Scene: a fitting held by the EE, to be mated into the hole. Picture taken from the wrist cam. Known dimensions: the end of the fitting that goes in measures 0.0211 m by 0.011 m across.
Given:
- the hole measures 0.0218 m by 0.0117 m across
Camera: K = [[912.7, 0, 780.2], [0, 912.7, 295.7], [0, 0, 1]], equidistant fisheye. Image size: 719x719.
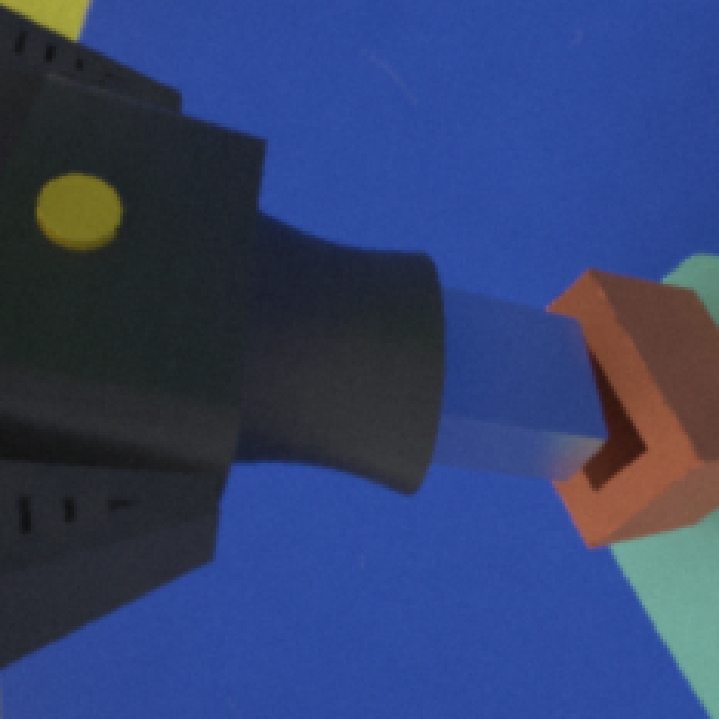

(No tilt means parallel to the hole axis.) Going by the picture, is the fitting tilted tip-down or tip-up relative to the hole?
tip-down

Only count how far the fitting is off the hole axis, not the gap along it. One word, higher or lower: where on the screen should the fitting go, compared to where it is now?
lower

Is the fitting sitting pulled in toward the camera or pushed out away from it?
Pulled in toward the camera, 2.0 mm.

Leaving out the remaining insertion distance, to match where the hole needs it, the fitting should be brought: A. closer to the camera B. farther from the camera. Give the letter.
B

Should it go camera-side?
No.

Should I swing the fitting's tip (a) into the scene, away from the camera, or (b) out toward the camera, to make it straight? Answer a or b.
a

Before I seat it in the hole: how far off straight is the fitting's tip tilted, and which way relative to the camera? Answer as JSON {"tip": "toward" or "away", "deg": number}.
{"tip": "toward", "deg": 23}

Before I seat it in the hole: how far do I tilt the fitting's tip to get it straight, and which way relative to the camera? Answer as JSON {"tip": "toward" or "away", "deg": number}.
{"tip": "away", "deg": 23}
